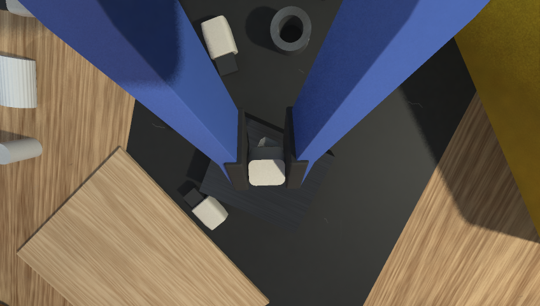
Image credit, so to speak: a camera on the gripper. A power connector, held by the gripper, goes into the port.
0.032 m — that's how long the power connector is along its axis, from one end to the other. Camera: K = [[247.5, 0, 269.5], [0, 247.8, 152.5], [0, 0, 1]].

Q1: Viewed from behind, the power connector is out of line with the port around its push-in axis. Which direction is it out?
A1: Counterclockwise
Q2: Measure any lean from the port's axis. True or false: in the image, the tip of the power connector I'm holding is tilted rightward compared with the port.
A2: False
